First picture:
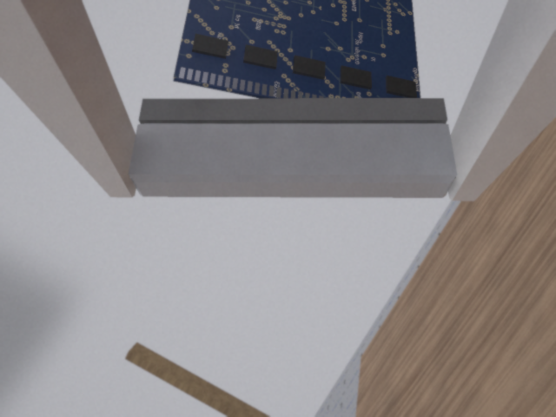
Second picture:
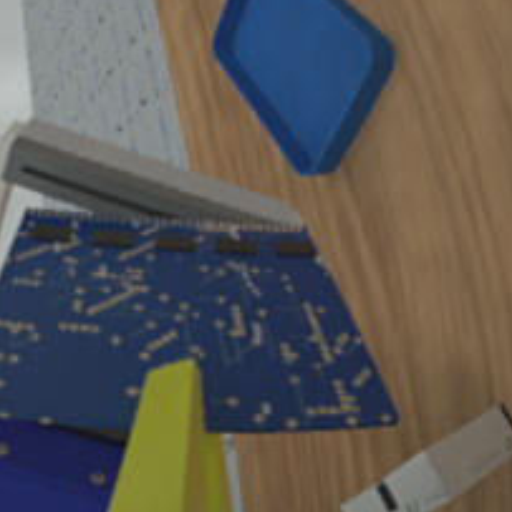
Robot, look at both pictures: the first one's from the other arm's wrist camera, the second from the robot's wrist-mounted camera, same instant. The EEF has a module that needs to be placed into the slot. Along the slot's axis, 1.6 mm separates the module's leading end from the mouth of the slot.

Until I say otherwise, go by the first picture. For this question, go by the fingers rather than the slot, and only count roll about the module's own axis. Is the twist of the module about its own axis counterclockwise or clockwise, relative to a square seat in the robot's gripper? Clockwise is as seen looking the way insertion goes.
Clockwise
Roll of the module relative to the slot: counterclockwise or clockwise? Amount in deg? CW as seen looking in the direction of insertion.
15° counterclockwise
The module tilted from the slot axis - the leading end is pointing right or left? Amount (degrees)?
3° left
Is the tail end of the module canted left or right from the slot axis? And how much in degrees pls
3° right
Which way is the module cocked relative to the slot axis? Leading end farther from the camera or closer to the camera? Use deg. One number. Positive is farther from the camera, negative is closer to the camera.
0
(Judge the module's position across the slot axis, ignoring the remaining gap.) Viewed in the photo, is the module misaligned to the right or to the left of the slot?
Right
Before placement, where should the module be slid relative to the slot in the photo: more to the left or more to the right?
It should be slid more to the left.
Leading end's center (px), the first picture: (303, 105)
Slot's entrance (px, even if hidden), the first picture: (291, 110)
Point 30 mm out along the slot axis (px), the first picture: (292, 31)
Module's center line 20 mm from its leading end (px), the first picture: (306, 51)
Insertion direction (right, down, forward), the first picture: [-0.02, 0.88, -0.47]
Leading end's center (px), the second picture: (168, 221)
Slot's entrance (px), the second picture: (156, 214)
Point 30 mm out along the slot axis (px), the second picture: (154, 280)
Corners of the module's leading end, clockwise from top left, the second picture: (31, 207), (300, 224), (299, 230), (31, 213)
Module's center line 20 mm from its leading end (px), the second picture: (172, 264)
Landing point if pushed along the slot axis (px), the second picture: (168, 218)
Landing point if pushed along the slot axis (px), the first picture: (303, 110)
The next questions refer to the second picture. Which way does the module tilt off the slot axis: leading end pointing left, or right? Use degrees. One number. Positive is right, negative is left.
-2
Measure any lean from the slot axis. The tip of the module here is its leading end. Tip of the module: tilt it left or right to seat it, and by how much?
Right by 2°
